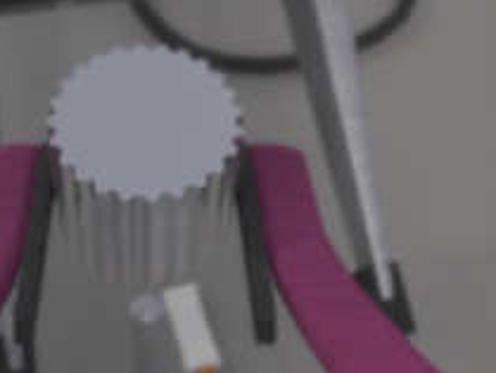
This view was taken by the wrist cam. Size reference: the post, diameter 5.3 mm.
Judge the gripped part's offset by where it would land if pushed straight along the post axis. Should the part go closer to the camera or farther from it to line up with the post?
Farther
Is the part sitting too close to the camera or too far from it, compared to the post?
Too close
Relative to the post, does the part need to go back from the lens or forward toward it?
Back from the lens, 1.6 mm.
